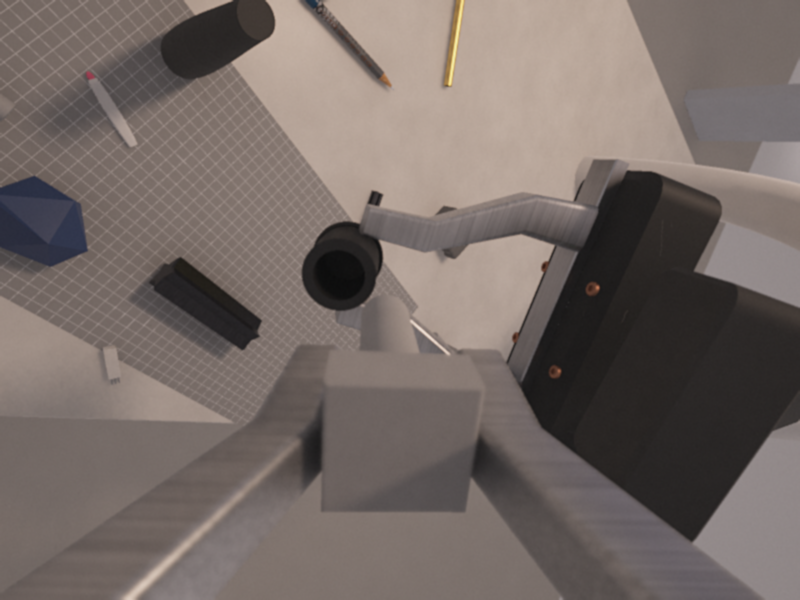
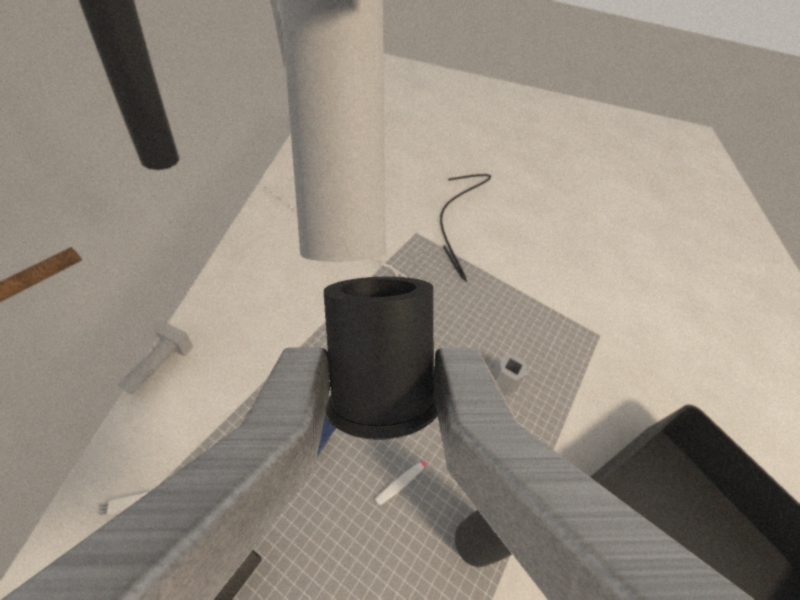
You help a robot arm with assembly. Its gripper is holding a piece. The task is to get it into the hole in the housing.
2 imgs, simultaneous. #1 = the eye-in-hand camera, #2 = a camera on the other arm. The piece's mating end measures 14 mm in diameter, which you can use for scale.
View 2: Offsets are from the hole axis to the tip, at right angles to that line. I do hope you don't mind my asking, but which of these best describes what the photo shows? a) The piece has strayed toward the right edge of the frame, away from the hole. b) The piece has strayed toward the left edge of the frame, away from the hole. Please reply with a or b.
b

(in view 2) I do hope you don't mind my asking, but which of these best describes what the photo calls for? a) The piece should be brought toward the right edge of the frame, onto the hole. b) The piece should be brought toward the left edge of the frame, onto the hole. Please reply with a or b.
a

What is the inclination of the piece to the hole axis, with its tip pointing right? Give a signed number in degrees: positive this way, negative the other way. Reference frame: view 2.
-0.9

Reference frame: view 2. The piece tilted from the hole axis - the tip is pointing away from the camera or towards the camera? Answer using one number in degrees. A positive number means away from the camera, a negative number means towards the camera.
3.1

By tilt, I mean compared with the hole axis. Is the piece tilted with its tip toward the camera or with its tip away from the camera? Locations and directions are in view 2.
It's tilted 3.1° with its tip away from the camera.

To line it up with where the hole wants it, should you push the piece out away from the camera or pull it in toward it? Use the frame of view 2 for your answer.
Push out

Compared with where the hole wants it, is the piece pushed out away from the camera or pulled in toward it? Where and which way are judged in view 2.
Pulled in
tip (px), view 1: [385, 317]
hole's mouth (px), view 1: [339, 275]
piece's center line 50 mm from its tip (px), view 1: [395, 415]
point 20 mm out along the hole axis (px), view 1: [329, 295]
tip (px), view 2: [343, 252]
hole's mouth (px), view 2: [378, 287]
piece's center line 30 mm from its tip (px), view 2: [334, 45]
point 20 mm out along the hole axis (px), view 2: [374, 189]
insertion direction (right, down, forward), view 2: [0.02, 0.97, 0.26]
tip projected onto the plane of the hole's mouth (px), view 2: [347, 310]
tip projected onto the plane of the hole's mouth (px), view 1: [385, 306]

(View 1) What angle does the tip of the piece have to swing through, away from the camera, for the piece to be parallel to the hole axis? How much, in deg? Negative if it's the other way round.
-0.9
